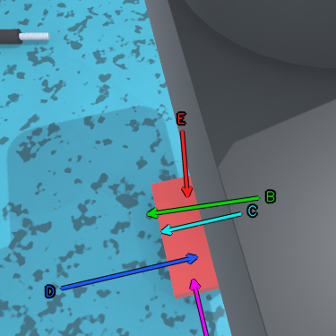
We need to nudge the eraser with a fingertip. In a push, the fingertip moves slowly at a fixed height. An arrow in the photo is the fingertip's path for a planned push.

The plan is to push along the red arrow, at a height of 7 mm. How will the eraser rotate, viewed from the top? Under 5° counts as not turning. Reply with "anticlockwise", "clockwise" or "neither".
neither
